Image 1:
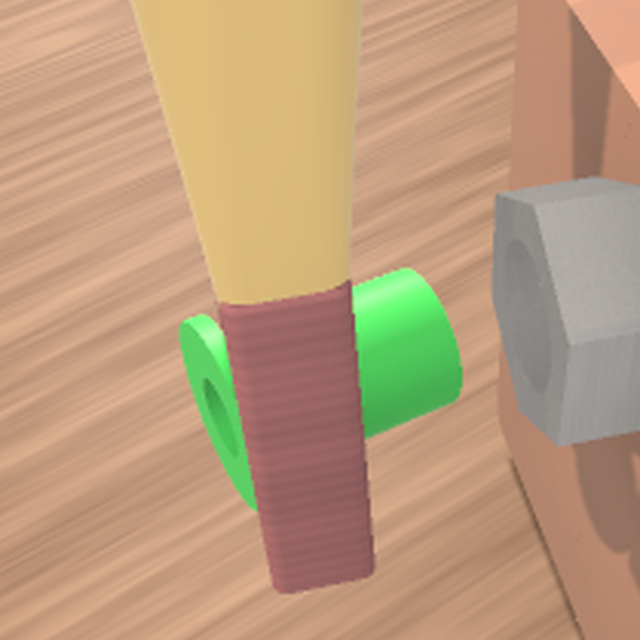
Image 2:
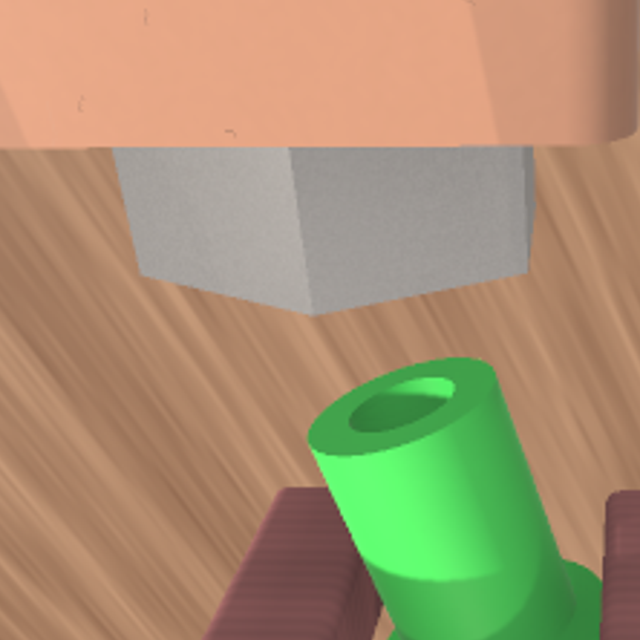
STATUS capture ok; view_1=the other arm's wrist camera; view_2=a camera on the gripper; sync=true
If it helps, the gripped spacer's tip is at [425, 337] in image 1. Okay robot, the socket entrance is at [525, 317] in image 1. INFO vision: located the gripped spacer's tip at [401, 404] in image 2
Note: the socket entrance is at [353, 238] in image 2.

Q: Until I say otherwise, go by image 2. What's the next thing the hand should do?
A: Swing the gripped spacer's rear end 15 degrees left and 4 degrees away from the camera, pivoting on its tip. Shift the gripped spacer 2 mm left and 3 mm away from the camera. Then push it straight in.

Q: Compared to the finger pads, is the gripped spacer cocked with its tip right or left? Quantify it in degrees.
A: left, 16 degrees
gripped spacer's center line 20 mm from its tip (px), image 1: [262, 401]
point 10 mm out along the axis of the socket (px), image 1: [442, 332]
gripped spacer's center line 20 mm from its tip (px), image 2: [482, 601]
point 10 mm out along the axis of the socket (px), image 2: [368, 361]
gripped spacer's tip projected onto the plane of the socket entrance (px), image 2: [384, 248]
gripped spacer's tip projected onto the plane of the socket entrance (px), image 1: [534, 317]

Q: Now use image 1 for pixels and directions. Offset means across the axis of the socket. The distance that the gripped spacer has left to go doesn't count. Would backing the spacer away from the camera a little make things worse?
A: No

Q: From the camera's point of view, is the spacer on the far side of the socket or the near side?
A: The near side

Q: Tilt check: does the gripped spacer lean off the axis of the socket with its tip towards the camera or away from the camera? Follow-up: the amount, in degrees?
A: away, 12 degrees

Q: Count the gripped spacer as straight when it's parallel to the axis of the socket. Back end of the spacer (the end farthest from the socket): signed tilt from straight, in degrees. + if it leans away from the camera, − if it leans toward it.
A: -12°
